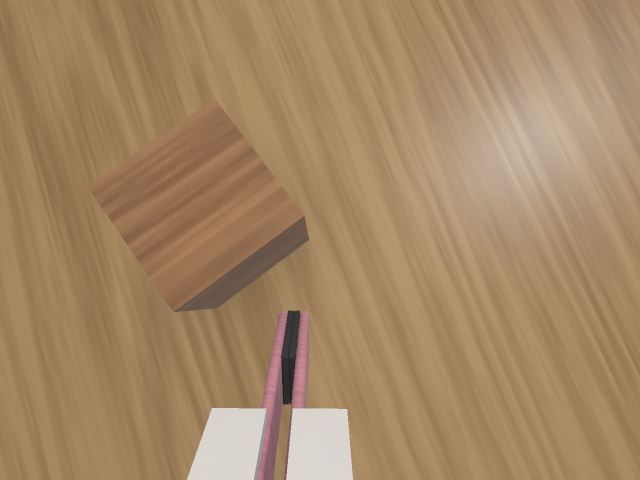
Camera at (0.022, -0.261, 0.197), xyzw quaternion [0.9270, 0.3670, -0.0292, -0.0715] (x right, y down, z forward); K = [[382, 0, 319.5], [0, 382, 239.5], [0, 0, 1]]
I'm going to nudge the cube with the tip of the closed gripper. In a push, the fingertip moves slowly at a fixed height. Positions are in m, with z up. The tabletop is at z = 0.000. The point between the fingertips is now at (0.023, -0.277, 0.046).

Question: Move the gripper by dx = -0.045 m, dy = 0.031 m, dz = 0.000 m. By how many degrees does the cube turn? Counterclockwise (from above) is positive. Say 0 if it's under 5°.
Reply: 32
